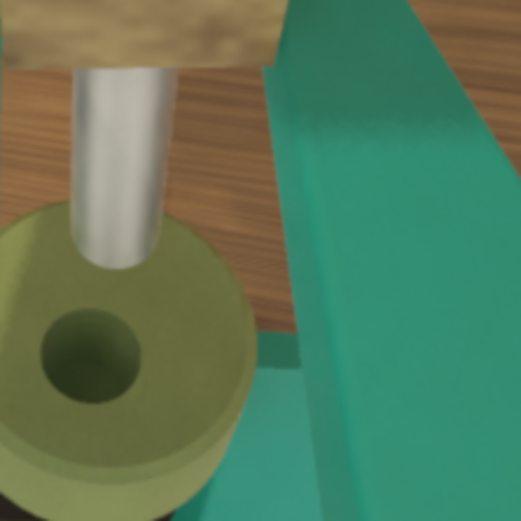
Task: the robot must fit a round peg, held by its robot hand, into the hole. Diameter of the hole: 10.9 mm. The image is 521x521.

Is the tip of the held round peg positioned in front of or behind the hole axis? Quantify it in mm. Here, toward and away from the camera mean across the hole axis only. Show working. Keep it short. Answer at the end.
Leading end at [115, 228], hole at [90, 354]
Gap along the axis ≈ 21.4 mm
Pushed straight in, it lands at [100, 326]
Its miss has a component of 29.5 px away from the viewer
Scale that way ≈ 8.64 px/mm
Offset = 29.5 / 8.64 = 3.4 mm
=> 3.4 mm behind
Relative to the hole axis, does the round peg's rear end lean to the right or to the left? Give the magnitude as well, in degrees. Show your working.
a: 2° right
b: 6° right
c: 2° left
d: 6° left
Leading end at [115, 228]
30 mm back along its center line: [127, 32]
If it were straight, that would be at [144, 33]
The difference has a component of 17.2 px to the left
At about 13.15 px/mm, that's 17.2 / 13.15 = 1.3 mm
Its rear end leans asin(1.3 / 30) = 2° that way, so its leading end points to the right
=> c
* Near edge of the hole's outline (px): [83, 403]
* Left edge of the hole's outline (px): [40, 346]
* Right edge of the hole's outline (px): [141, 363]
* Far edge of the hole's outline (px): [97, 308]
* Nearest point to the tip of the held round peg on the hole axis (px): [104, 259]
